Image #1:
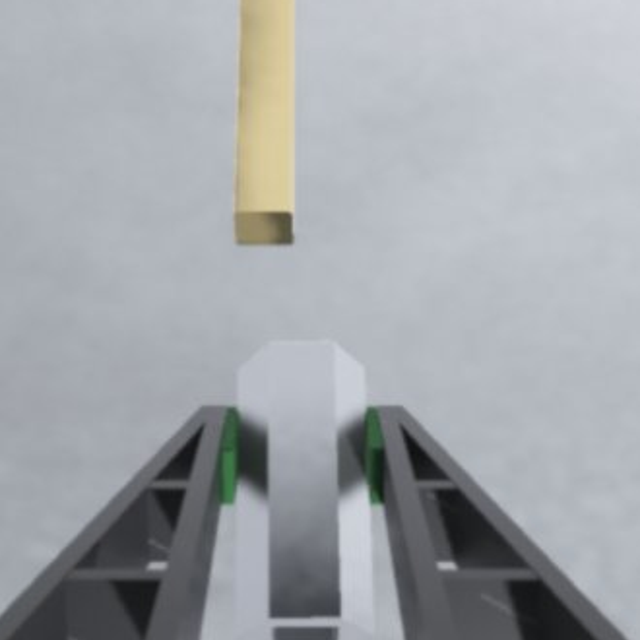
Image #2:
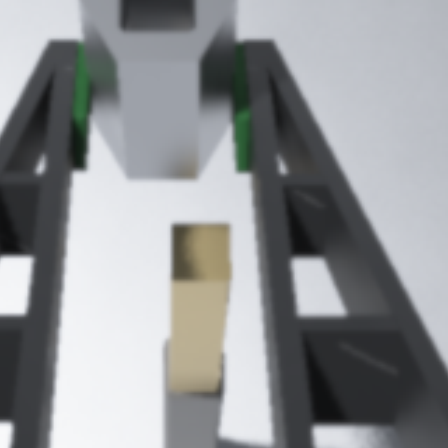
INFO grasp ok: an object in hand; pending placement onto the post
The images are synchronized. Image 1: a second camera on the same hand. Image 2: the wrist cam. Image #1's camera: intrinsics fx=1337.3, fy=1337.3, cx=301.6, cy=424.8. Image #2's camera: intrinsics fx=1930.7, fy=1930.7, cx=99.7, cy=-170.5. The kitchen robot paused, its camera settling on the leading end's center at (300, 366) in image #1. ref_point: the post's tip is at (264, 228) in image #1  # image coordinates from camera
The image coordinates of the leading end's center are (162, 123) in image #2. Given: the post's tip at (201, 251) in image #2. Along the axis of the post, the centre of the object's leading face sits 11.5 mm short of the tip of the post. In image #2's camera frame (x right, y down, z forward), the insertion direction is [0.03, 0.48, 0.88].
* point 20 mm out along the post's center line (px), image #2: (204, 192)
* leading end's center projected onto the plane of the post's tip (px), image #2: (162, 160)
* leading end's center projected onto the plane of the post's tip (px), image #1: (300, 278)
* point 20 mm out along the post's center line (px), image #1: (261, 392)
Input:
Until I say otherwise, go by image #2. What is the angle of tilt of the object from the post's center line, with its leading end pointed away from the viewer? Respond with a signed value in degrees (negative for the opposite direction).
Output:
-1
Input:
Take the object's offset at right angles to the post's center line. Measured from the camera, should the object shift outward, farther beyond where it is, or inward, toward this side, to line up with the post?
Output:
Inward
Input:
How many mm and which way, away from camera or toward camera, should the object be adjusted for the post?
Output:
10 mm toward the camera.
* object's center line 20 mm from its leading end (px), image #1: (303, 535)
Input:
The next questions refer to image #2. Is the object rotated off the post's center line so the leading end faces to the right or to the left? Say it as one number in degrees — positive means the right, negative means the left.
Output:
1
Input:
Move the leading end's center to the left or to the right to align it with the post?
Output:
right
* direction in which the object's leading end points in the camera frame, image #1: [-0.01, -0.91, 0.42]
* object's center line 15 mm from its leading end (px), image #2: (160, 66)
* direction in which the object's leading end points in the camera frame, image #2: [0.04, 0.49, 0.87]
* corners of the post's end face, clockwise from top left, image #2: (170, 222), (230, 222), (232, 282), (170, 281)
